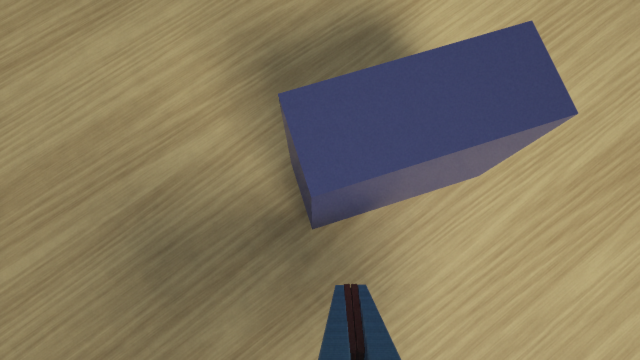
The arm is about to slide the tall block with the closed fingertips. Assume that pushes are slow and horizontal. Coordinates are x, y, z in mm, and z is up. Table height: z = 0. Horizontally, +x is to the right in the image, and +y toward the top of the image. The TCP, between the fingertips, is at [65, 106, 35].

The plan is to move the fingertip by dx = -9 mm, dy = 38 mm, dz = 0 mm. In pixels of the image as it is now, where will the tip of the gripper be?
[318, 163]

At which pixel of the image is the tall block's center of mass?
[401, 144]

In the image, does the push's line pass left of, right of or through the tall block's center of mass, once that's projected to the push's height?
Left of it

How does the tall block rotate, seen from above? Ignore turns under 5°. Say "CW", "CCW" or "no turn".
CW

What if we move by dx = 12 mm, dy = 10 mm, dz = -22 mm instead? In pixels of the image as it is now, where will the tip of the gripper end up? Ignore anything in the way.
[377, 262]

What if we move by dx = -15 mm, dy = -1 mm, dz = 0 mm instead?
[294, 298]

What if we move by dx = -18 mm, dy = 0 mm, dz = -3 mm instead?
[285, 295]

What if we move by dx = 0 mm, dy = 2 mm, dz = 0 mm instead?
[349, 288]

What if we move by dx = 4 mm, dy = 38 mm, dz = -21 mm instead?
[354, 182]
